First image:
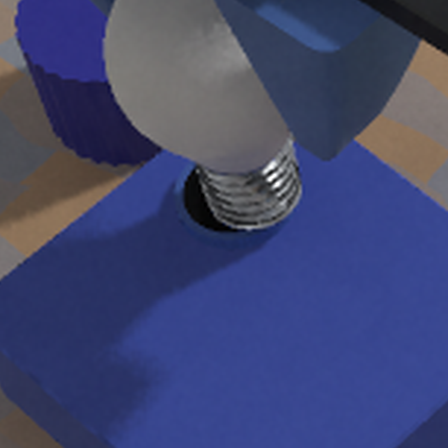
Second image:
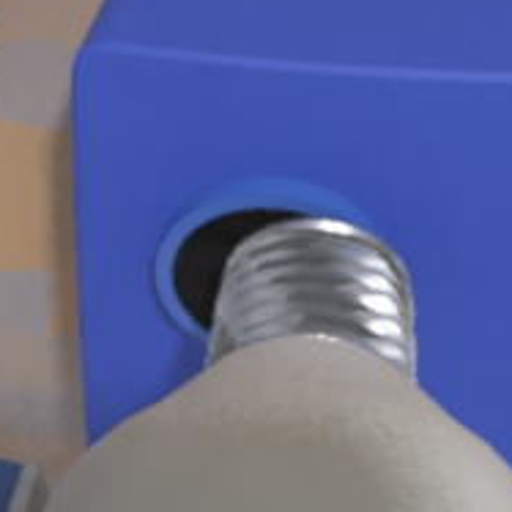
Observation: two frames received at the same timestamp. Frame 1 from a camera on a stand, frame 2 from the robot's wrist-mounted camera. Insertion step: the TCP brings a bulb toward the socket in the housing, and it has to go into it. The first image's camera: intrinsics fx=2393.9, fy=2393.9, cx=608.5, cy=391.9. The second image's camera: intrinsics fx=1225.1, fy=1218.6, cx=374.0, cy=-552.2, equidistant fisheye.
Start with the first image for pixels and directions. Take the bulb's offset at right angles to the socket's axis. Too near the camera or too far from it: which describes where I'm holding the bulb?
Too near the camera.

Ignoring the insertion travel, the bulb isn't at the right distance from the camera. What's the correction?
Move it farther from the camera.

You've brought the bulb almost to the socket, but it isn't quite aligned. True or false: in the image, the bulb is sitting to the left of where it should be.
False

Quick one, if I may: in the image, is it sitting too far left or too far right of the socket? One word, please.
right
